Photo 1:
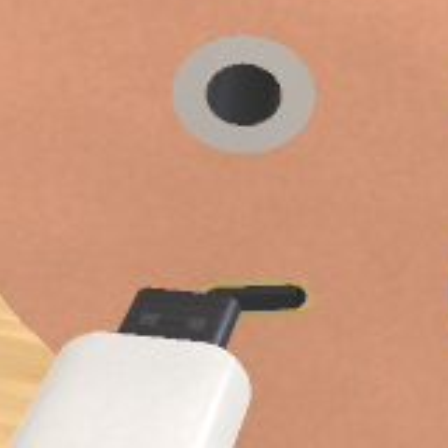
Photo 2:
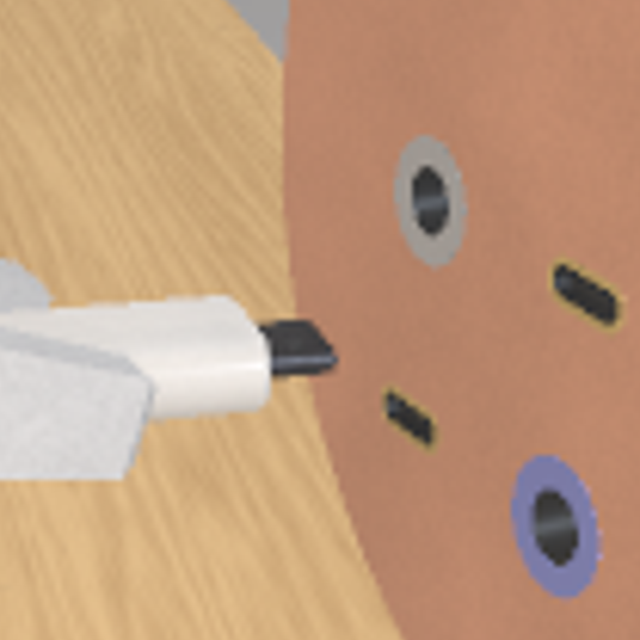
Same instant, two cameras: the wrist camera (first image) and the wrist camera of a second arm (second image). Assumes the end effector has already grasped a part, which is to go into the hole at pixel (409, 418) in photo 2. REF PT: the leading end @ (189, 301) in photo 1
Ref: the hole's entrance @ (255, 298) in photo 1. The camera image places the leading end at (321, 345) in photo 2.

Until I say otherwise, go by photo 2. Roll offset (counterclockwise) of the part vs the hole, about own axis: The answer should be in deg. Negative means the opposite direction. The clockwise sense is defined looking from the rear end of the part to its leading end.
0
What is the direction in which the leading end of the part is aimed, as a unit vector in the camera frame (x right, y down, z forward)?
[0.95, -0.12, 0.29]
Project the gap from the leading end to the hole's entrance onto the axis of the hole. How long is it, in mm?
7 mm
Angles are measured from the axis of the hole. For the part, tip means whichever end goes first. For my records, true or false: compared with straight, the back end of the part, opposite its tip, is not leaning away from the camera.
False
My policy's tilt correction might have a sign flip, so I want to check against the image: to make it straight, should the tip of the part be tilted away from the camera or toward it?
The tip should be tilted away from the camera.
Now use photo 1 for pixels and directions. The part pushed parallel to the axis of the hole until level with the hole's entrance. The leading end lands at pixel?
(203, 235)
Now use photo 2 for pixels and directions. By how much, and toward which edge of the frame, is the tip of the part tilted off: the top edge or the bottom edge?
5° toward the bottom edge
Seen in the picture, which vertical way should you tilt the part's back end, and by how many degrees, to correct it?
Down, 5°
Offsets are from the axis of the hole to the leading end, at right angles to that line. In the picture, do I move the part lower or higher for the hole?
Move it lower in the picture.
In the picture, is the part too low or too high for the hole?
It's too high in the picture.
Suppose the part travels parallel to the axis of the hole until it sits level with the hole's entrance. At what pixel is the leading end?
(392, 332)
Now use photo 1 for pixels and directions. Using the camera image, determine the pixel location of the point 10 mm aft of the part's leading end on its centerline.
(141, 405)
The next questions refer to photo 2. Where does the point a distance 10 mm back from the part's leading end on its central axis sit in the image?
(214, 354)
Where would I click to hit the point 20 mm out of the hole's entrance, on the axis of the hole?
(213, 457)
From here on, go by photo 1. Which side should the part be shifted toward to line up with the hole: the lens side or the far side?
the far side
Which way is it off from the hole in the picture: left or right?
Left
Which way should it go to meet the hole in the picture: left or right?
Right
